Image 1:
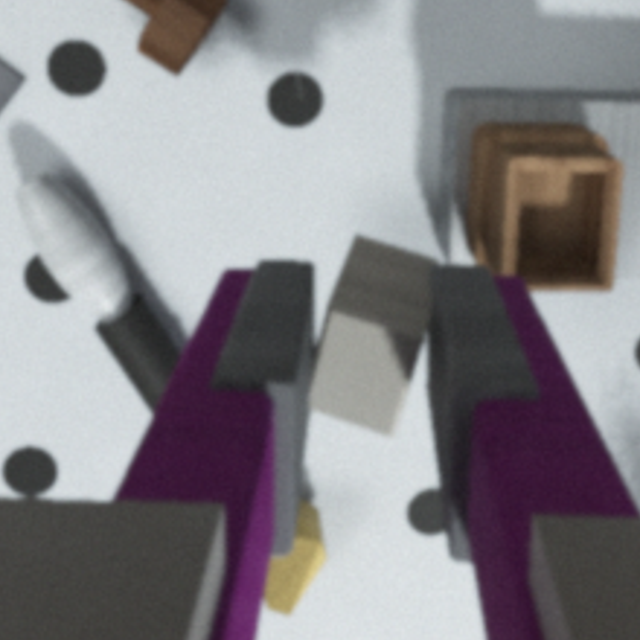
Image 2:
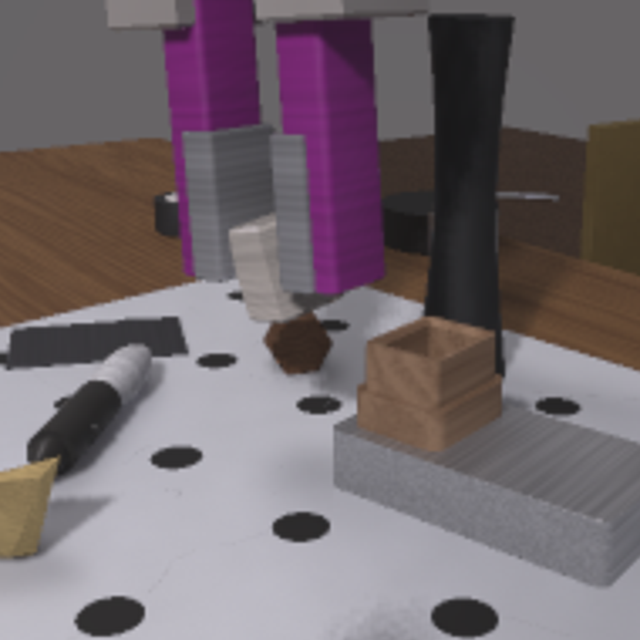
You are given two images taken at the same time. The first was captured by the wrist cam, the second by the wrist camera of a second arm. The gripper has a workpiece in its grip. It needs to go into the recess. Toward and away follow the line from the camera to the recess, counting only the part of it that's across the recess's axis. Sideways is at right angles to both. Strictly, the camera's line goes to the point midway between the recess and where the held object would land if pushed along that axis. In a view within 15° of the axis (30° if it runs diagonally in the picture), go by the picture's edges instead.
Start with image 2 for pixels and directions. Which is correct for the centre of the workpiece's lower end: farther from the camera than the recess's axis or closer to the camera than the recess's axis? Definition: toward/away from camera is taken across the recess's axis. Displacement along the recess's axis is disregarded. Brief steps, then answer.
Image 2: leading end at (298, 310), recess at (432, 337)
Image 1: leading end at (384, 290), recess at (562, 226)
Let g be the gap along the axis, d the offset away from image 2's camera, and s the offset to the right in image 2
s ≈ -31.2 mm
In image 2 it looks 5.6 mm out along the axis: 0.94 g + 0.34 d + 0.02 s = 5.6
In image 1 it looks -12.2 mm out along the axis: 0.47 g - 0.88 d + 0.11 s = -12.2
Solving: g = 2.5 mm, d = 11.3 mm
Answer: Farther

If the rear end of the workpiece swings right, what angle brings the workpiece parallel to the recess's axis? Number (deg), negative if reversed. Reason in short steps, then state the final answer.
Leading end at (298, 310)
20 mm back along its center line: (276, 229)
If it were straight, that would be at (297, 228)
The difference has a component of 22.0 px left
At about 4.3 px/mm, that's 22.0 / 4.3 = 5.1 mm
Its rear end leans asin(5.1 / 20) = 15° that way, so its leading end points right
Answer: 15

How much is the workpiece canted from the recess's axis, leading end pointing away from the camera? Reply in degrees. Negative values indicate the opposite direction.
-5

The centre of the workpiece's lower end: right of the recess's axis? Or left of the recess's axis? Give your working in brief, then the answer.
Leading end at (298, 310), recess at (432, 337)
Gap along the axis ≈ 2.7 mm
Pushed straight in, it lands at (298, 320)
Its miss has a component of 133.7 px left
Scale that way ≈ 4.29 px/mm
Offset = 133.7 / 4.29 = 31.2 mm
Answer: Left

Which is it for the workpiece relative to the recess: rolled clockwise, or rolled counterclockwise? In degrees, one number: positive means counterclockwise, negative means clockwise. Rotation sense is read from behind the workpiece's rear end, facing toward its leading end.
-12

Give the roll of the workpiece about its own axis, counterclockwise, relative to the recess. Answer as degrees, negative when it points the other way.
-12

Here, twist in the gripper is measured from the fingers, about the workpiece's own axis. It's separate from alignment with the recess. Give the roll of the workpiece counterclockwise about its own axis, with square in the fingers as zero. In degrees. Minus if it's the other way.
-13
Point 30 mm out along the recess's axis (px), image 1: (639, 304)
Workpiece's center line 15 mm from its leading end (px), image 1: (369, 342)
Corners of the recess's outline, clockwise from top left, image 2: (379, 341), (429, 320), (482, 333), (434, 356)
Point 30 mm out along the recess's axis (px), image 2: (435, 209)
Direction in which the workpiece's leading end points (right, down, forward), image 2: [0.24, 0.95, 0.17]
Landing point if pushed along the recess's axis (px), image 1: (382, 283)
